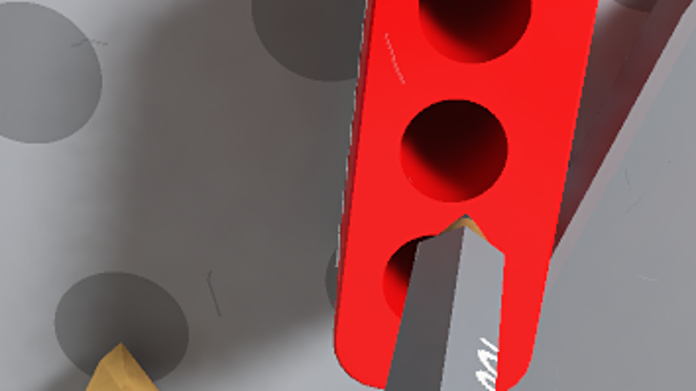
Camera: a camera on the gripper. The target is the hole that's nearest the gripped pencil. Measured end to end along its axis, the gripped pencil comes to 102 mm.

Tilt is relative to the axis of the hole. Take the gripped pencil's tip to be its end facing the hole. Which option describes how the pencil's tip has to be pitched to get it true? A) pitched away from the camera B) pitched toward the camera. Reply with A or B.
B
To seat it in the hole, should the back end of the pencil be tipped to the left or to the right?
right
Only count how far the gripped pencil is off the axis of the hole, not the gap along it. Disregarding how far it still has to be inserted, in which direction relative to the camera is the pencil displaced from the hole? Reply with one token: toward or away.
toward
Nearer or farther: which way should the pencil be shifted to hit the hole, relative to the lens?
Farther
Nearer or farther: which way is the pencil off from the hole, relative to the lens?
Nearer
